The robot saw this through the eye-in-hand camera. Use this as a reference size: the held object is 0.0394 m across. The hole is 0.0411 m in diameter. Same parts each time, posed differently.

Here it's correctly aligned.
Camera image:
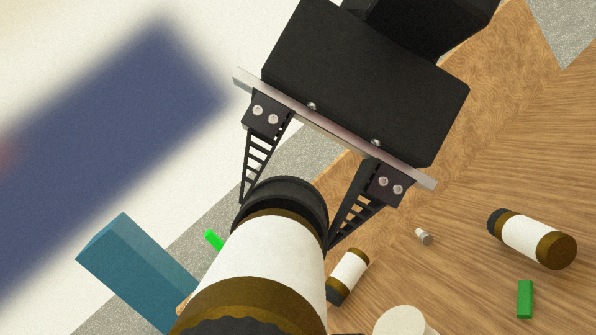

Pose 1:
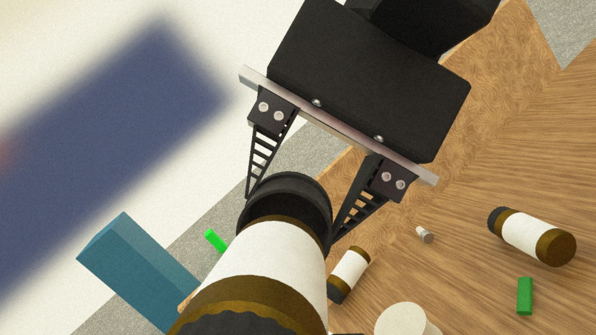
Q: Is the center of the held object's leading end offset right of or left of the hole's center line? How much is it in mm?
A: 0 mm

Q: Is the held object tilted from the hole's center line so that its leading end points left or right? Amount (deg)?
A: Right, 1°

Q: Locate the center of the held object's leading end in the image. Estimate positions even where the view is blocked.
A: (277, 259)

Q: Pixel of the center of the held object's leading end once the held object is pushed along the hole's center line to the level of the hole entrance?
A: (281, 245)

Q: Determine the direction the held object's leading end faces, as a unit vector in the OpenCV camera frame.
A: [0.06, -0.12, 0.99]

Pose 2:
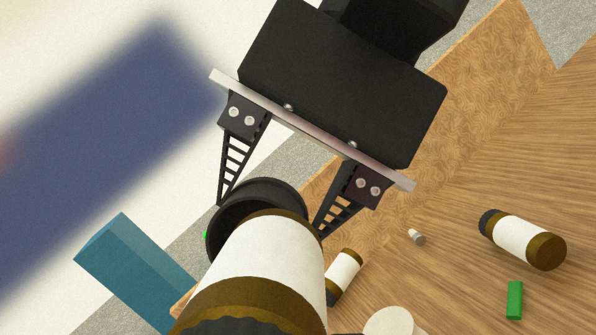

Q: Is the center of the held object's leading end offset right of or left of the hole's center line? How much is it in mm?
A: Right, 10 mm

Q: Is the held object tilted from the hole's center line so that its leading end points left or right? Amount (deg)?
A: 0°

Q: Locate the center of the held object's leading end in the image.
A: (275, 252)

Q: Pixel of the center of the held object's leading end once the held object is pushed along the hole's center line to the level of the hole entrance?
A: (278, 243)

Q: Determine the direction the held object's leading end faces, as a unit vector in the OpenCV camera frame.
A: [0.04, -0.17, 0.98]

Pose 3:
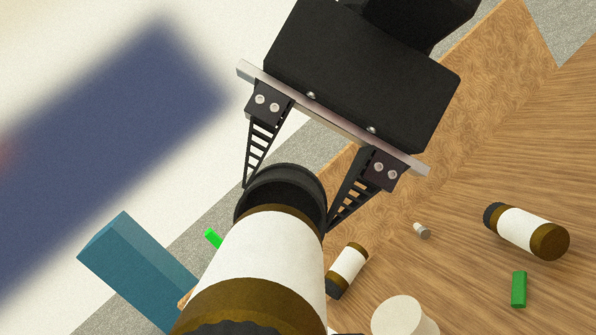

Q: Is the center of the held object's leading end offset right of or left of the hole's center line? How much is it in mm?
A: Right, 1 mm

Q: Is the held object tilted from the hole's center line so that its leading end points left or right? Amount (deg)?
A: Left, 1°

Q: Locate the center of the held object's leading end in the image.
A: (274, 247)

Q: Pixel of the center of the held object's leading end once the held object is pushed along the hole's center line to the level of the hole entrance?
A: (280, 229)

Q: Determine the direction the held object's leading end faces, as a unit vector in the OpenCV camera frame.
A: [0.04, -0.21, 0.98]

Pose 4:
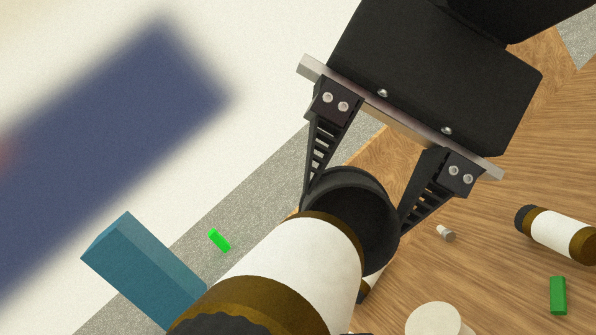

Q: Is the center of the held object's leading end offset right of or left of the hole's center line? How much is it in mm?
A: Left, 15 mm

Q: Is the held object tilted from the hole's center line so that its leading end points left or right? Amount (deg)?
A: Right, 14°

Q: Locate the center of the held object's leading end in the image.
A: (316, 255)

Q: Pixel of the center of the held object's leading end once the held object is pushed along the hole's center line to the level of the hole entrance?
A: (316, 244)

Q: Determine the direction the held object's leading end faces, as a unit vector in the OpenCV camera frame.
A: [0.29, -0.16, 0.94]

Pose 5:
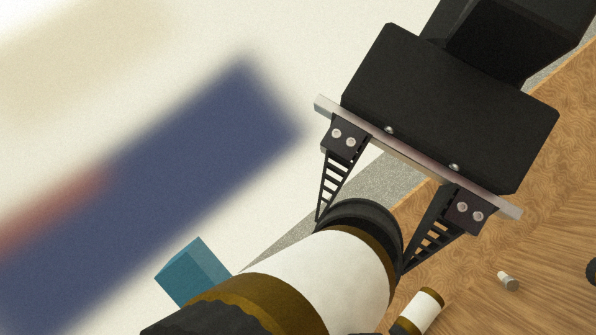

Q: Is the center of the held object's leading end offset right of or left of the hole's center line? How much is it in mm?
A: Left, 1 mm

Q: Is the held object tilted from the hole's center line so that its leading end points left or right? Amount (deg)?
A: Right, 14°

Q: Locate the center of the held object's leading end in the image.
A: (347, 273)

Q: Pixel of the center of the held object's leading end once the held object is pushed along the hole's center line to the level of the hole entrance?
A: (351, 256)

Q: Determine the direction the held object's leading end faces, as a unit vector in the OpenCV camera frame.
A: [0.47, -0.06, 0.88]

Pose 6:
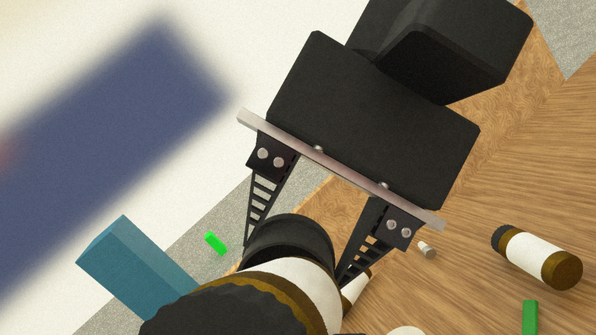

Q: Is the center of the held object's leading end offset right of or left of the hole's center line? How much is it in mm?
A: Right, 6 mm

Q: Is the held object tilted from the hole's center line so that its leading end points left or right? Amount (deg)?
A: Right, 10°

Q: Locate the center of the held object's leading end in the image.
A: (295, 304)

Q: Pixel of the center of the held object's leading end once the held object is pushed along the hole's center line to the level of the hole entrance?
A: (296, 293)

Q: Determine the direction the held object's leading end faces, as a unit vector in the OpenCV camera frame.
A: [0.17, 0.17, 0.97]

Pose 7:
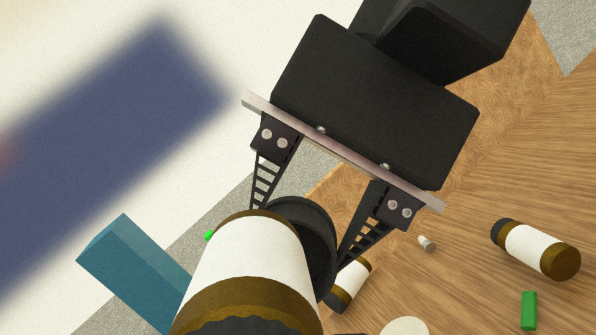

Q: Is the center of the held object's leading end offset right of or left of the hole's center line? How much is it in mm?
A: Left, 15 mm

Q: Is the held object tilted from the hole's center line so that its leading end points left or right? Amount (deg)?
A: Left, 7°

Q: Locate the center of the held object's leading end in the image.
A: (255, 253)

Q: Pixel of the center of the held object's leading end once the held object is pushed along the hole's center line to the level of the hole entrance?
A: (259, 244)

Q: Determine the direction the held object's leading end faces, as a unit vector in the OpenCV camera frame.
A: [-0.08, -0.17, 0.98]
